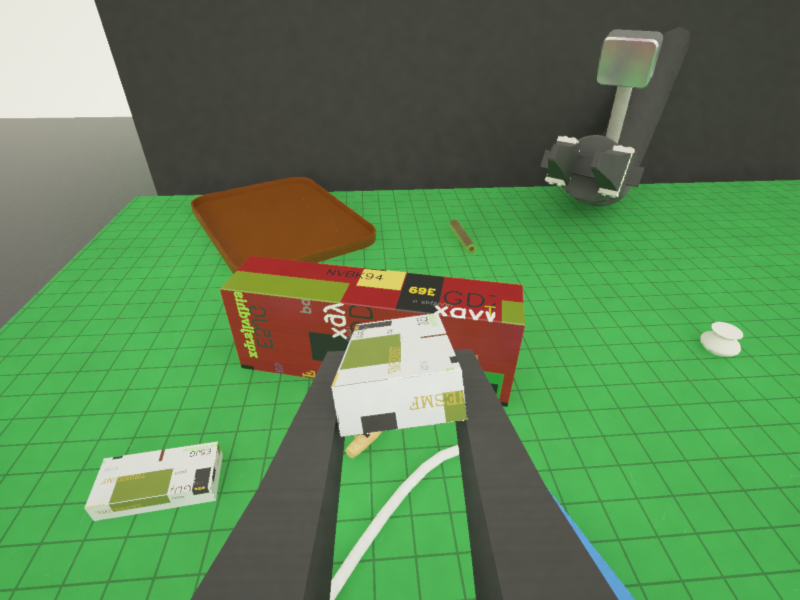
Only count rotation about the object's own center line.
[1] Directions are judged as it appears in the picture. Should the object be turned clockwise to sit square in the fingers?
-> yes

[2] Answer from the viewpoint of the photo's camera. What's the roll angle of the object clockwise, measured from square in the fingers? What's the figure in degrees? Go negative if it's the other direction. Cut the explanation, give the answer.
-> -7

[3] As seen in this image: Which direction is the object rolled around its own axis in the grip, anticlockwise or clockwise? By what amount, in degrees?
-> 7° anticlockwise

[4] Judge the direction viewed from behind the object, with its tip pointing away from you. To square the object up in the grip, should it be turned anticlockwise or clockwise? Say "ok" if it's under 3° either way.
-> clockwise
